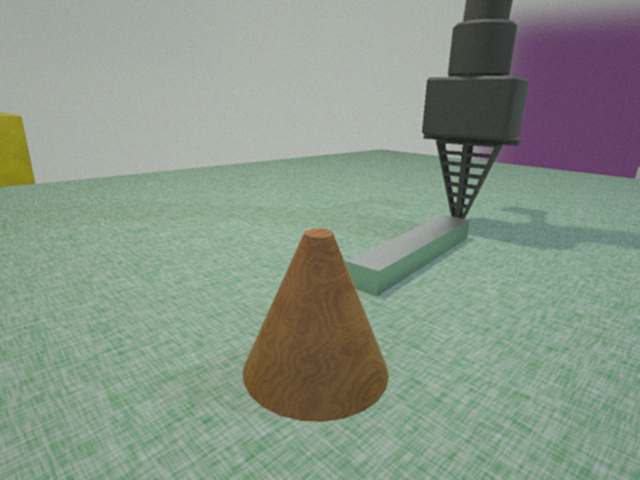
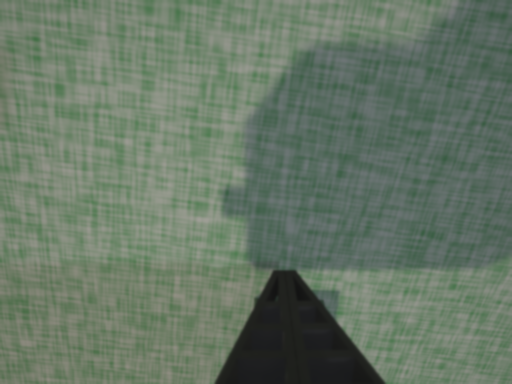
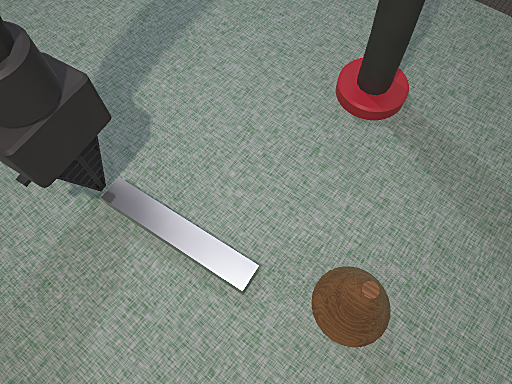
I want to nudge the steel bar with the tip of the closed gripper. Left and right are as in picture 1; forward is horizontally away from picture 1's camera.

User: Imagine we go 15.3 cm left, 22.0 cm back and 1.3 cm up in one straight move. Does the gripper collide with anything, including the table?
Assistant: Yes
